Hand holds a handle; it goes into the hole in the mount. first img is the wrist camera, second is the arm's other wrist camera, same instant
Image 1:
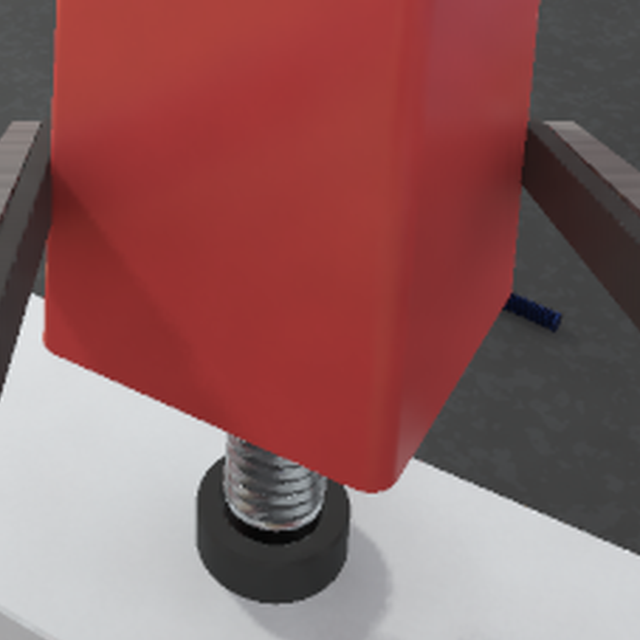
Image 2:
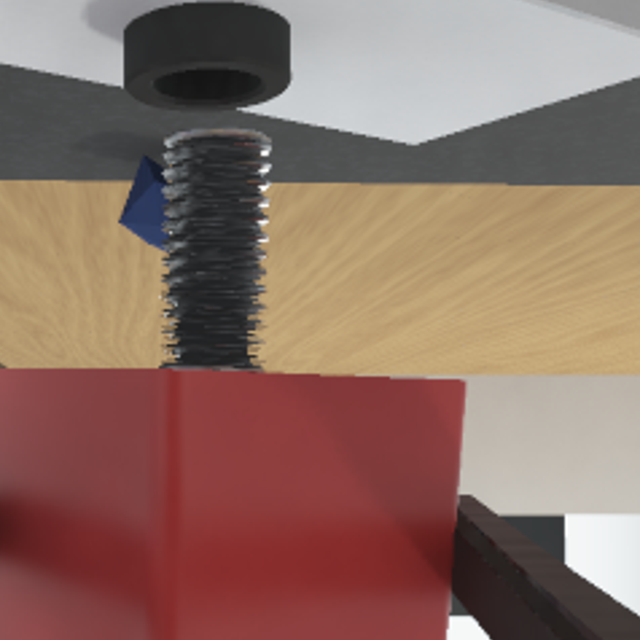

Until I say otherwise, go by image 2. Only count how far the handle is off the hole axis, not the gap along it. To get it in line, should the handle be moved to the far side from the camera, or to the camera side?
To the far side from the camera, 5 mm.

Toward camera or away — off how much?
5 mm toward the camera.

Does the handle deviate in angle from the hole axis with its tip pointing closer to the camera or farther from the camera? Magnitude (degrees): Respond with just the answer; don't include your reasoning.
closer, 3.2°

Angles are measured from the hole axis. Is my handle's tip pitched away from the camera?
No.

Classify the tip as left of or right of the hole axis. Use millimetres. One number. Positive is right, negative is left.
1

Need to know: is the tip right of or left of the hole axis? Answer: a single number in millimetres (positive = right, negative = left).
1

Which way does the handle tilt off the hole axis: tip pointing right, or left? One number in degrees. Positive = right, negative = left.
1.9
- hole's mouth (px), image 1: (273, 499)
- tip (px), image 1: (273, 494)
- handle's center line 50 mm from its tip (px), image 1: (306, 25)
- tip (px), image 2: (217, 138)
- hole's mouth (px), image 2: (206, 88)
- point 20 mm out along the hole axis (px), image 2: (208, 294)
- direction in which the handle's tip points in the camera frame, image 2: [0.03, -1.00, 0.02]
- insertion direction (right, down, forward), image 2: [0.00, -1.00, 0.08]
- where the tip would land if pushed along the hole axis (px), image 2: (217, 71)
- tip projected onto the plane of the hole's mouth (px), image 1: (271, 540)

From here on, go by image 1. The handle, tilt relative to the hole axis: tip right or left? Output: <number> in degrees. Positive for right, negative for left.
-1.2

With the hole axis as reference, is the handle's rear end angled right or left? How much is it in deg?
right, 1.2°

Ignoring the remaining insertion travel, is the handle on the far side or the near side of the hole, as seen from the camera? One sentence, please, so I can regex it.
It is on the near side.

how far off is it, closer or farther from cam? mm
closer, 5 mm
